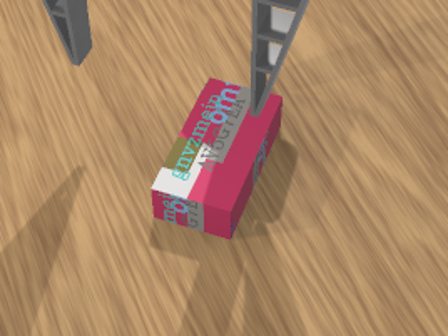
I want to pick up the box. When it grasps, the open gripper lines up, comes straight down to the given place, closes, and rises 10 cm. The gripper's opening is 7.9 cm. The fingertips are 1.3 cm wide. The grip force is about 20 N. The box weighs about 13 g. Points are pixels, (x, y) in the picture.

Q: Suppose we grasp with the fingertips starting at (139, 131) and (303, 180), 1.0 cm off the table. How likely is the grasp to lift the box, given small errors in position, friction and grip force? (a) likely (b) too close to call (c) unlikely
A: a
